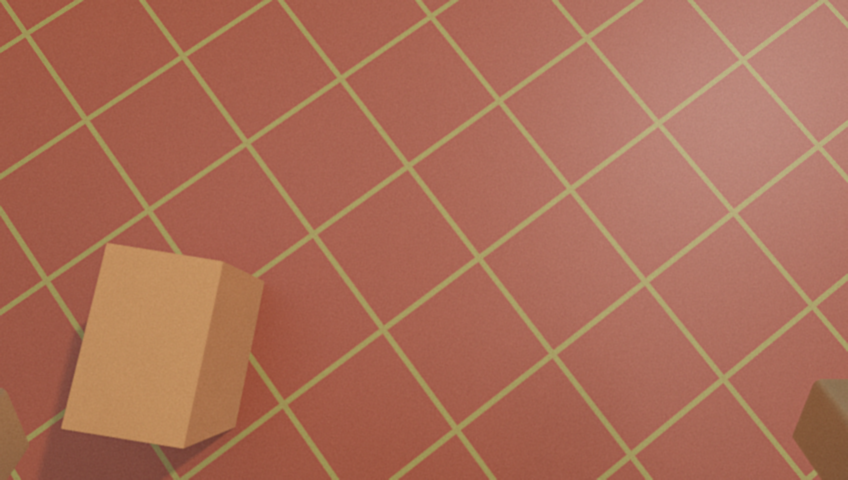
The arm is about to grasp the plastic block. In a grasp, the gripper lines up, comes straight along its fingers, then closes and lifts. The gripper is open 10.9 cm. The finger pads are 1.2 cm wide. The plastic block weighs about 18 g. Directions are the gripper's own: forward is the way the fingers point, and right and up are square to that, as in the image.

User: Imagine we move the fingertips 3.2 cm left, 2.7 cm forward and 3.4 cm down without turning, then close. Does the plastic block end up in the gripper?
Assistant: No.

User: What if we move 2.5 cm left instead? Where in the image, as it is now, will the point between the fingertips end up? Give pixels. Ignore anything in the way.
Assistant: (235, 418)

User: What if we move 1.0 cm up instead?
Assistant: (414, 357)
